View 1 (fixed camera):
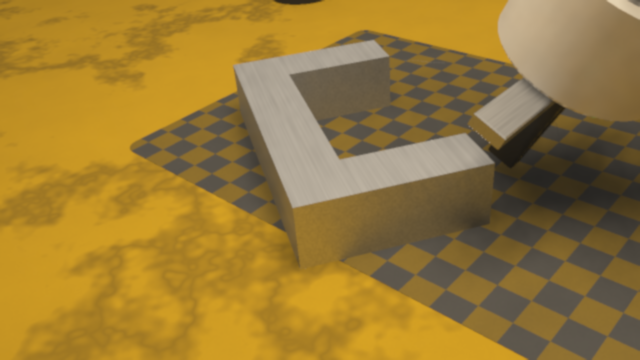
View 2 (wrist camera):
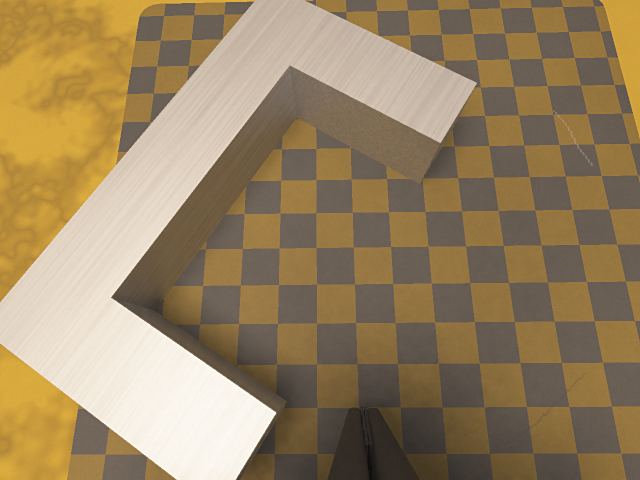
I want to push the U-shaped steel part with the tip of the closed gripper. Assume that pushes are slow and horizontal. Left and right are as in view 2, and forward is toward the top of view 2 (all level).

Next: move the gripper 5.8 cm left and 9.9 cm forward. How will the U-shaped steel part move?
It slides along with almost no turn.
